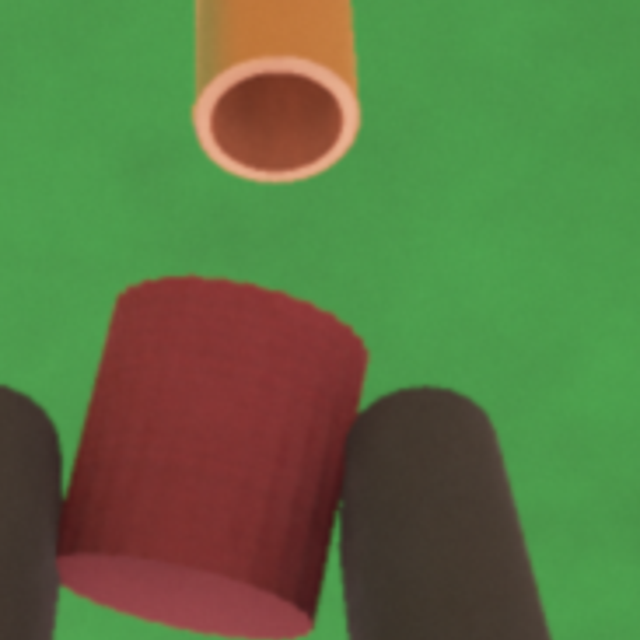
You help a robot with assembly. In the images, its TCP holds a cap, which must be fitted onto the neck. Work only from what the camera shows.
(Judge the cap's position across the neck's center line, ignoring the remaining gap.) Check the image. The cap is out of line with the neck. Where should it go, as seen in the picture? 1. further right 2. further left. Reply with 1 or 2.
1
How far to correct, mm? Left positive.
-3 mm
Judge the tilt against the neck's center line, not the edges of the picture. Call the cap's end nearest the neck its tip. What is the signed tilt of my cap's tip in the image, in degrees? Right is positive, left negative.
13°
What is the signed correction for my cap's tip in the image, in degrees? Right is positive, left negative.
-13°
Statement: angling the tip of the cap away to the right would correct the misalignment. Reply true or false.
false
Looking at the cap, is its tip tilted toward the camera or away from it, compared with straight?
toward
